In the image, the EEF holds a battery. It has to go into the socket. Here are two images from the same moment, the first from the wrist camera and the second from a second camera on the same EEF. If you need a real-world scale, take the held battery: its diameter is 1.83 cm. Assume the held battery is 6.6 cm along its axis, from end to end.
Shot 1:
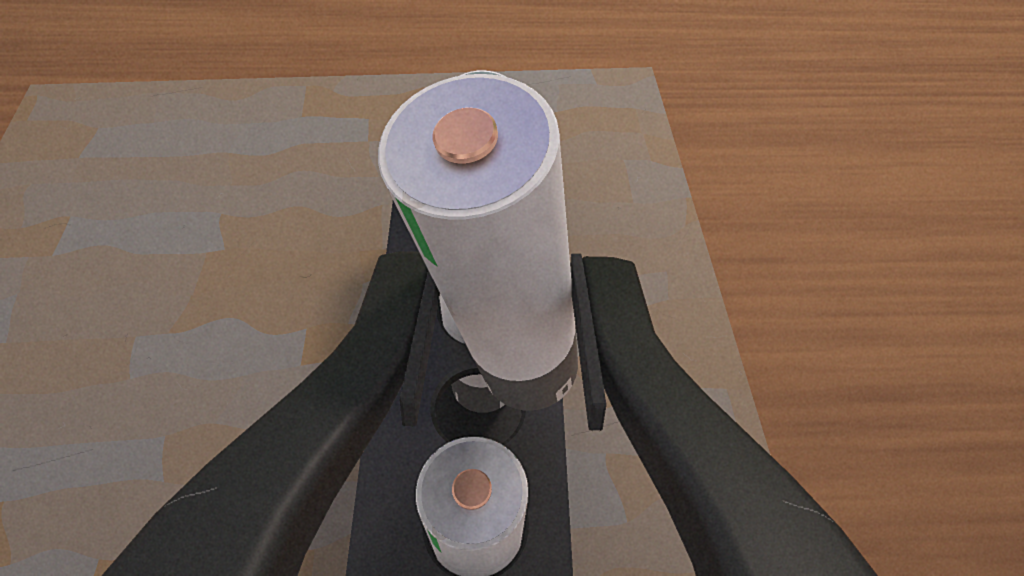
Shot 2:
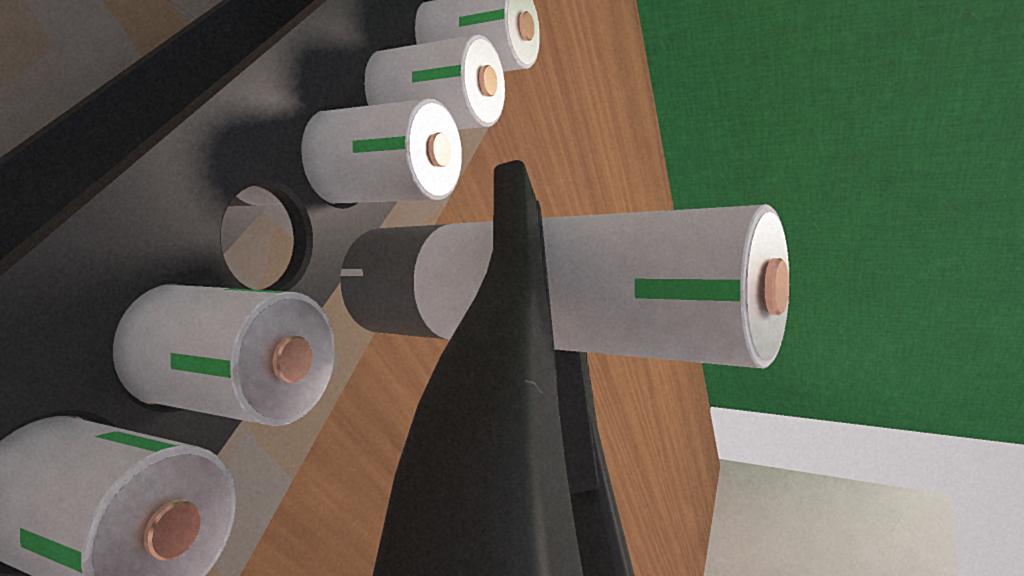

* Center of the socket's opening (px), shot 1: [478, 405]
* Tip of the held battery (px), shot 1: [530, 364]
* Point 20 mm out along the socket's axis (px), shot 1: [475, 364]
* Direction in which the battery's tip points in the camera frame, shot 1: [0.12, 0.45, 0.88]
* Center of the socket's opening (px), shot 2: [270, 238]
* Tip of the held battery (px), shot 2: [382, 280]
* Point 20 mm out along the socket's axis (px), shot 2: [357, 238]
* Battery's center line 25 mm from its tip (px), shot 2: [492, 282]
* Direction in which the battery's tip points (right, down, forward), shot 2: [-0.79, -0.02, 0.61]
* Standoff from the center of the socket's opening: 19.0 mm
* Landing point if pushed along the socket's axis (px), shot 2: [302, 277]
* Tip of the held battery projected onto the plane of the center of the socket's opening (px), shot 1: [526, 403]
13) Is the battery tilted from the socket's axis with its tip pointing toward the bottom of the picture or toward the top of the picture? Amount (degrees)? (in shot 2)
1° down
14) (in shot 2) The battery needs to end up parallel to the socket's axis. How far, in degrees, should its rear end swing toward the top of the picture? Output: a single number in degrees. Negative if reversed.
-1
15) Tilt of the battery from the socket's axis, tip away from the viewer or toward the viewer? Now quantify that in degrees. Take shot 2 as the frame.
10° away
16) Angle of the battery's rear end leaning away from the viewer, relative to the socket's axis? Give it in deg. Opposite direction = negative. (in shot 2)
-10
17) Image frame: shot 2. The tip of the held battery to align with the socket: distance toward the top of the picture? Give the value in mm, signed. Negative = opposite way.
6.9
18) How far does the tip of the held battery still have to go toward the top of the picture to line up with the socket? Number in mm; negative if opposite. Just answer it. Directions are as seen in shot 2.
6.9
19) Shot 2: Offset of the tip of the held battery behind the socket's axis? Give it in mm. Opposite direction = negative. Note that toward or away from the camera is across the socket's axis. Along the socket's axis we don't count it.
7.6
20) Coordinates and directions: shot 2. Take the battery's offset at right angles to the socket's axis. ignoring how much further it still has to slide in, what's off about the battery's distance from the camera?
it's too far
